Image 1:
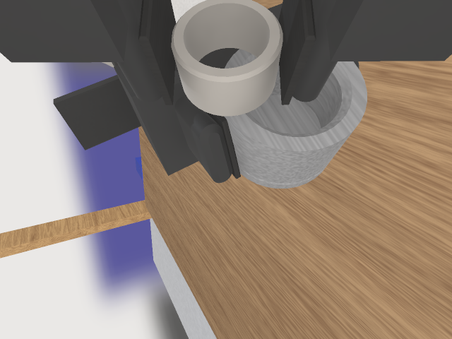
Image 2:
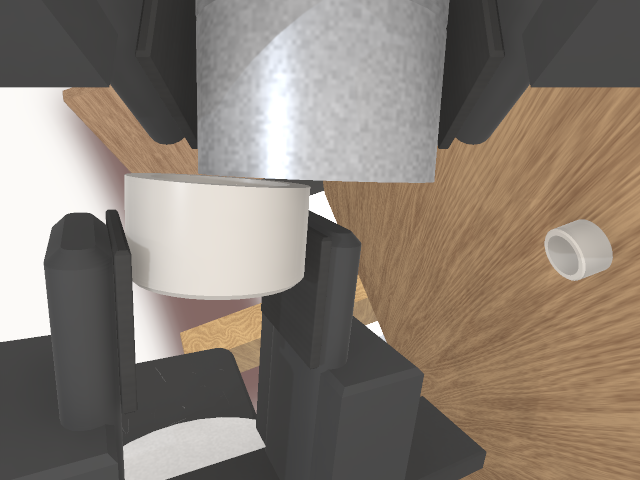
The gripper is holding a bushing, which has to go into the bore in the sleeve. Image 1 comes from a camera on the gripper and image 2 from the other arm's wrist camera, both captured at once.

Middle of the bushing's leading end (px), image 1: [228, 75]
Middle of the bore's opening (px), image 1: [293, 86]
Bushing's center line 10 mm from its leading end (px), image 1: [227, 47]
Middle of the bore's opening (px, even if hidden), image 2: [316, 177]
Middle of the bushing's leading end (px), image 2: [222, 179]
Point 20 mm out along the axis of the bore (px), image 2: [312, 288]
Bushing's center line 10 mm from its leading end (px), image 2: [220, 246]
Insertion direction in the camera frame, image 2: [0.04, -0.98, -0.17]
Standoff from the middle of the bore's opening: 0.7 mm
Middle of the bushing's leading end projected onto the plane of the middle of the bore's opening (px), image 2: [222, 175]
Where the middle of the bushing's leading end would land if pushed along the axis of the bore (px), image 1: [228, 77]
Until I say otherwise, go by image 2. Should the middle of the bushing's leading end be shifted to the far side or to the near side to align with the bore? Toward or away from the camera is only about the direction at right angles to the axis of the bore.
Far side
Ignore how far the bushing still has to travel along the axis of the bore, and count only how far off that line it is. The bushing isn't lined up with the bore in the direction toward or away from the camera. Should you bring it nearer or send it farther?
Farther
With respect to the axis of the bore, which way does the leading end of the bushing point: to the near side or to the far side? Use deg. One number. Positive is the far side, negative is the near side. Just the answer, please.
-1
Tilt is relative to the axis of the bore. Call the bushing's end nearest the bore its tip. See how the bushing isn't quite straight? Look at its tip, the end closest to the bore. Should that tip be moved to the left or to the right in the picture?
Left
